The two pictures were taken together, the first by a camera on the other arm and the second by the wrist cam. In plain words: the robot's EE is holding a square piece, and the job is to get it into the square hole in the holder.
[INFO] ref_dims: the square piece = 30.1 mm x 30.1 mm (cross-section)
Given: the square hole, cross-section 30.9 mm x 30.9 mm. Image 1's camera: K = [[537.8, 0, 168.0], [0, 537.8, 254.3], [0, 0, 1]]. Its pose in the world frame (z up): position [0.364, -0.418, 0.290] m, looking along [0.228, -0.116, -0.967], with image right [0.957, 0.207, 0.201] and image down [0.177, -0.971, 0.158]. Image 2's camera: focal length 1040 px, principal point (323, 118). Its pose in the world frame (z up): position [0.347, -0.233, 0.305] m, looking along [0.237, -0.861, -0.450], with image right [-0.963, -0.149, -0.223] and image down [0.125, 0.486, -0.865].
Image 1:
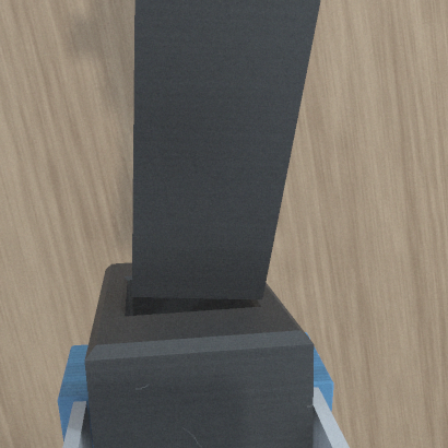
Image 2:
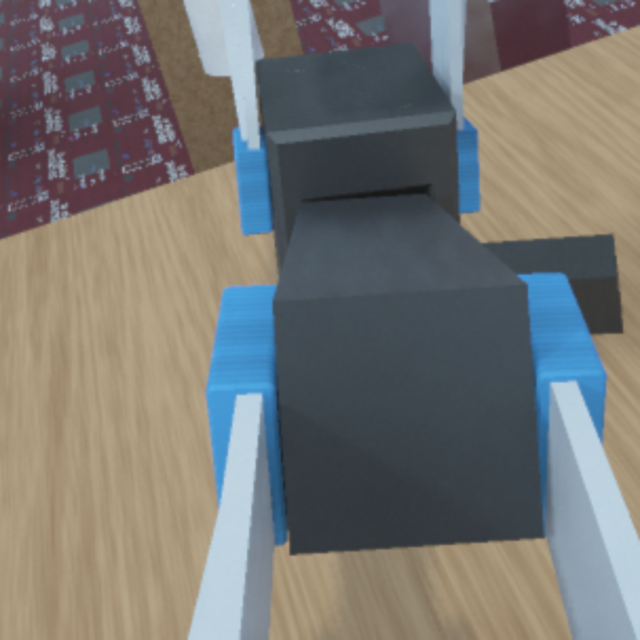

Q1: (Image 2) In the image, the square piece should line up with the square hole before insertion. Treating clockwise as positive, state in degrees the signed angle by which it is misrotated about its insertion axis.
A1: +2°
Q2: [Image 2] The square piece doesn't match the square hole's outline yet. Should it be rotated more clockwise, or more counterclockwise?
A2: It should be rotated more counterclockwise.
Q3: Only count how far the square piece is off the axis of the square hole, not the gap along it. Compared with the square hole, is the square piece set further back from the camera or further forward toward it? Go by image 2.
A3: Further forward
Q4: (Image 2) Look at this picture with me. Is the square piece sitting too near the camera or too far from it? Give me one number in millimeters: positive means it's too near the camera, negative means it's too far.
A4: +2.6 mm
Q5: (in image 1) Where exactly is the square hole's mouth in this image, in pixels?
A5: (185, 289)
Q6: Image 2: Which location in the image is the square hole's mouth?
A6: (372, 250)
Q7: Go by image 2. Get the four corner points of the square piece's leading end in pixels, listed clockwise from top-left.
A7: (301, 202), (425, 193), (434, 318), (309, 326)
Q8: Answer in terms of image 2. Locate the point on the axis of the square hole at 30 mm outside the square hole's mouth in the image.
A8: (393, 315)
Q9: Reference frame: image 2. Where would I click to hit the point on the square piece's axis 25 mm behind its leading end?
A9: (372, 277)
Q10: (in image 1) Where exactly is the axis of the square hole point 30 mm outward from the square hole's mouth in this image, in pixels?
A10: (179, 173)
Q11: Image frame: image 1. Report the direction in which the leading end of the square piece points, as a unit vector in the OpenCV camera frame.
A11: [-0.05, 0.81, 0.58]
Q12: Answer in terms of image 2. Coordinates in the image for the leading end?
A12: (367, 260)
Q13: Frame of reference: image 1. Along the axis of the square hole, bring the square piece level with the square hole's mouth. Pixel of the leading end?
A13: (195, 291)
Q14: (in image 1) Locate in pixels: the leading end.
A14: (193, 259)
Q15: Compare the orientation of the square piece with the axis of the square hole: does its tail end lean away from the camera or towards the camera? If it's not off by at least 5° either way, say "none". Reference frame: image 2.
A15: Towards
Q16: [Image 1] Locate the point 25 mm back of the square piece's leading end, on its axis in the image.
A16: (201, 170)
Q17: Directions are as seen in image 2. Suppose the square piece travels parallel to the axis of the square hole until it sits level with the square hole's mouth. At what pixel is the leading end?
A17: (362, 243)
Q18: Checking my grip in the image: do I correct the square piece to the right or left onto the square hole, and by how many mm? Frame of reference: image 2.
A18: Right, 1.9 mm
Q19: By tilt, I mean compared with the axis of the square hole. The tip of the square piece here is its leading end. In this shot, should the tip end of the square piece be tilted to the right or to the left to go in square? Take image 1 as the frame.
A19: It should be tilted to the right.
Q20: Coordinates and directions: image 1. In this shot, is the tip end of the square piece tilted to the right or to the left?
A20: It's tilted to the left.
